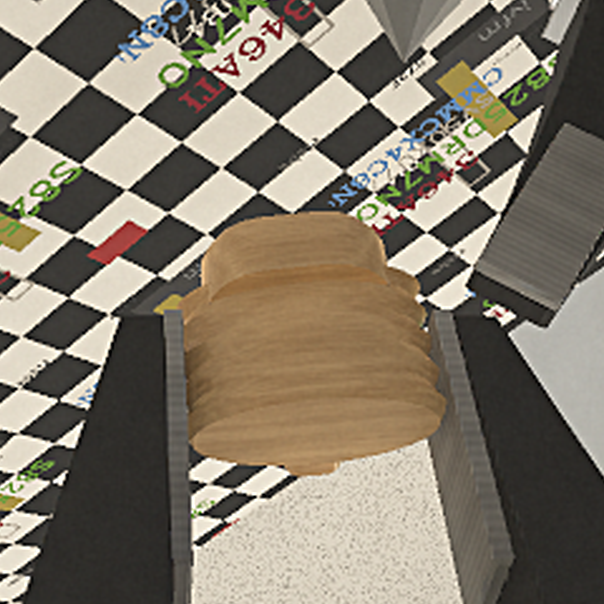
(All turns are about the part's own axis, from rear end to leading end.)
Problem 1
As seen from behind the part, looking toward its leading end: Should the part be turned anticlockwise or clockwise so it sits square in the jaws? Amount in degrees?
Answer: clockwise, 8 deg
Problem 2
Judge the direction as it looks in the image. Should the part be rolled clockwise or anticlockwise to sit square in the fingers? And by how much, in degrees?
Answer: clockwise, 8 deg
